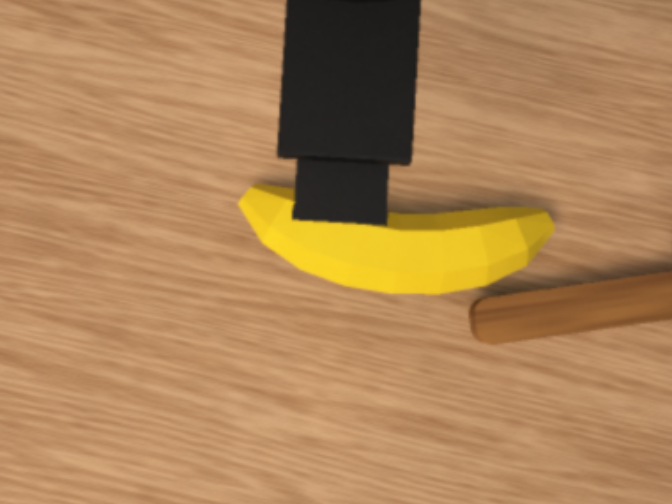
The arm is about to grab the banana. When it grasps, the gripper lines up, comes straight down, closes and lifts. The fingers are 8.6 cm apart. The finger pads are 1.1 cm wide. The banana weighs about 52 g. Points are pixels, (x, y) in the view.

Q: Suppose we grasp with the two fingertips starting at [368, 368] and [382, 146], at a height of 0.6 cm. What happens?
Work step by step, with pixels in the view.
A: Way in: clear.
The fingers overlap it by 2.0 cm from their tips.
Width at the pads: 3.0 cm
Once gripped, the pads press on it head-on.
Weight: about 52 g
Center of mass: [396, 242], 0.8 cm horizontally from the middle of where it's gripped
The pads can hold that.
Answer: It's held firmly, and lifts cleanly.
